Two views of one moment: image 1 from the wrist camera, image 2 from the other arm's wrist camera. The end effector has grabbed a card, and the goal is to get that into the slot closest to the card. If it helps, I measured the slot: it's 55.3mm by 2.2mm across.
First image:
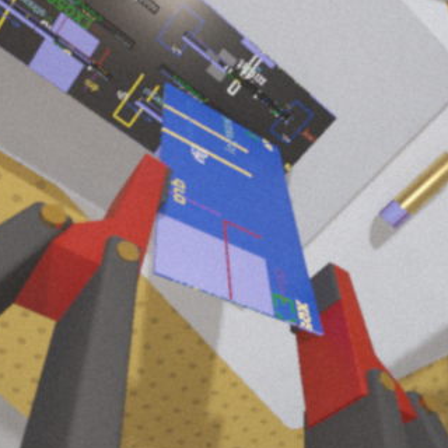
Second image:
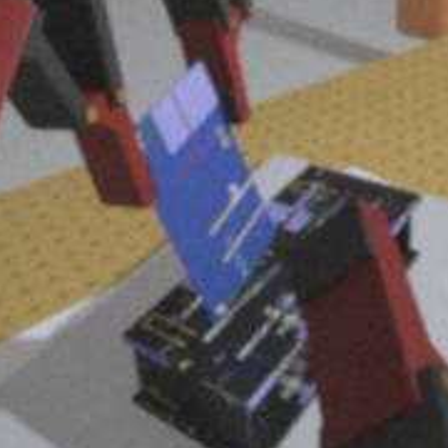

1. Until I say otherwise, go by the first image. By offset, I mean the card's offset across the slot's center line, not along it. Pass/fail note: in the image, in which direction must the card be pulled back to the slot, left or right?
Left
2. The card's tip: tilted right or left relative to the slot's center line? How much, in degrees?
6° right
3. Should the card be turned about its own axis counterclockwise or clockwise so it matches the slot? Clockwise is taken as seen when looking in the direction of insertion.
clockwise
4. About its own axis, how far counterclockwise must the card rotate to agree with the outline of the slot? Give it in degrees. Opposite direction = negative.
-5
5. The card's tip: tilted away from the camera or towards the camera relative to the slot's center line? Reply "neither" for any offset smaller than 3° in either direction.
towards
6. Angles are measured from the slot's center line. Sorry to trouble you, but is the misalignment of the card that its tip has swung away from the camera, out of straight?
No
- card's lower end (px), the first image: (225, 117)
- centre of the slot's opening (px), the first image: (215, 110)
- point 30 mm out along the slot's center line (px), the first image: (221, 132)
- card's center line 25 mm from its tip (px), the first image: (229, 158)
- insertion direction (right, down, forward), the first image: [-0.08, -0.46, 0.88]
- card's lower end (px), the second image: (247, 276)
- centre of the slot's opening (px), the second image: (247, 300)
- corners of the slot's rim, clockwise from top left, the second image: (279, 263), (283, 265), (210, 341), (205, 339)
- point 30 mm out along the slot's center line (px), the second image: (242, 241)
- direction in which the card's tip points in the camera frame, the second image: [0.41, 0.84, 0.35]
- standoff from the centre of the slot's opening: 14 mm
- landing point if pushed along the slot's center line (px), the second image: (249, 304)
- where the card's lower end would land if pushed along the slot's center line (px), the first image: (221, 108)
